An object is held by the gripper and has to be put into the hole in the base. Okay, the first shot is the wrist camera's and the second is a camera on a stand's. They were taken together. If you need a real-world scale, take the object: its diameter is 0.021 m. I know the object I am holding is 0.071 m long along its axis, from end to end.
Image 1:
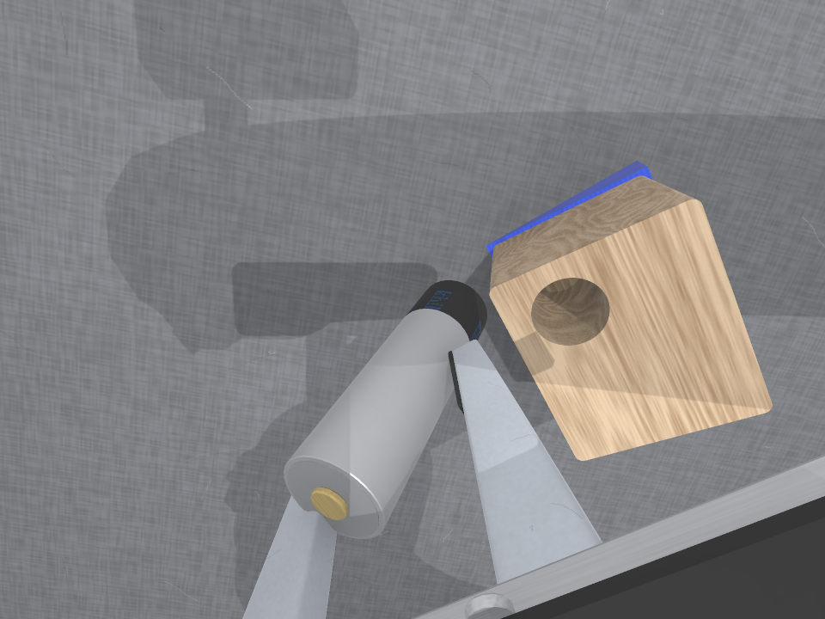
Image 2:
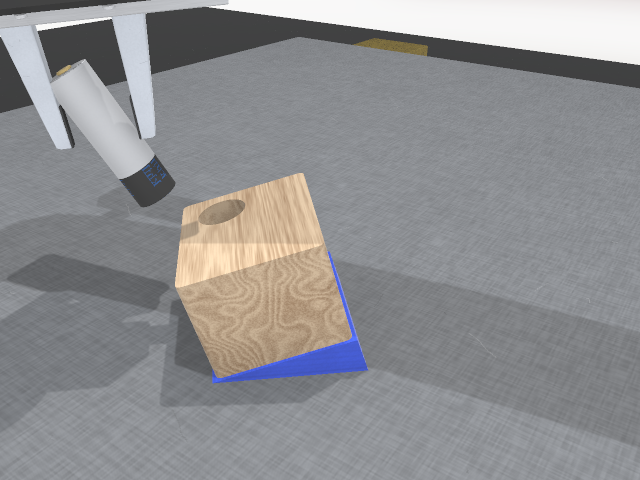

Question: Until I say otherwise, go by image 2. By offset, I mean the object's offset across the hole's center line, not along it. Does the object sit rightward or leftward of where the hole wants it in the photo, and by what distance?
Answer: Leftward, 25 mm
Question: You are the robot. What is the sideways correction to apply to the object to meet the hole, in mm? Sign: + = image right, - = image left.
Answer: +25 mm
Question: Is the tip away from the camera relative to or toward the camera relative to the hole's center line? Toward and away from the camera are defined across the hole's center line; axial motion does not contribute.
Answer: Away
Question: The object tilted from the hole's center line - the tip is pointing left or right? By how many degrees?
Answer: 13° right
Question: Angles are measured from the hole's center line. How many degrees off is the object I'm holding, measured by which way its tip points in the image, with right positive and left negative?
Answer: 13°
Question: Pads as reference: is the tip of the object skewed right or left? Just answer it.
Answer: Right
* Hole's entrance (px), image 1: (569, 312)
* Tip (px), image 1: (454, 310)
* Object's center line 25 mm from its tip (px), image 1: (424, 357)
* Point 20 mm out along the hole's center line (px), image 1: (579, 343)
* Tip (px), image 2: (158, 194)
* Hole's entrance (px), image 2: (221, 211)
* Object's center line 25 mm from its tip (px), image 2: (127, 153)
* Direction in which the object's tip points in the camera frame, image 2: [0.47, 0.74, 0.48]
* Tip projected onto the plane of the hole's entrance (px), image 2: (165, 211)
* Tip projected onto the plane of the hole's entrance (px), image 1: (457, 298)
